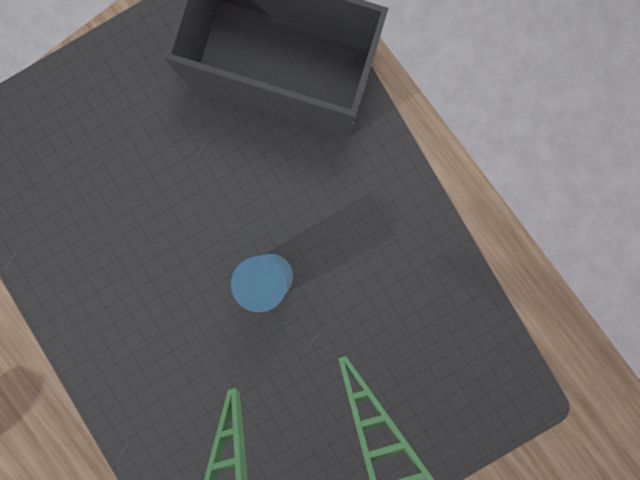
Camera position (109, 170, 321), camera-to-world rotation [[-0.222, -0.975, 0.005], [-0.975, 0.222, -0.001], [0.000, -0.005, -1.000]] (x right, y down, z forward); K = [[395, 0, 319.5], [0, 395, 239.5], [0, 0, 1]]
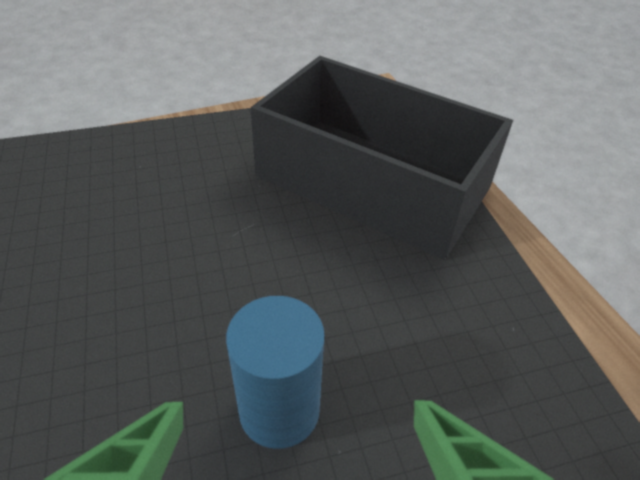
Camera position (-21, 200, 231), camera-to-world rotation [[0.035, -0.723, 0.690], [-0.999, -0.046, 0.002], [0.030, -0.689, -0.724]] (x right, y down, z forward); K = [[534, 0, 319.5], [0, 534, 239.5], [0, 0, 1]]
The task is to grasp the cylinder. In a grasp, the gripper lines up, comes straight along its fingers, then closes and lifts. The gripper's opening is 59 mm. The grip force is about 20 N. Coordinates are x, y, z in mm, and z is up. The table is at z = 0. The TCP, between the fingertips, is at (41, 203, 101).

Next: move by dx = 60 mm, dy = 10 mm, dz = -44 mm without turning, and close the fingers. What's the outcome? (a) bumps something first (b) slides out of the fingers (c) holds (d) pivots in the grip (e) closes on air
c
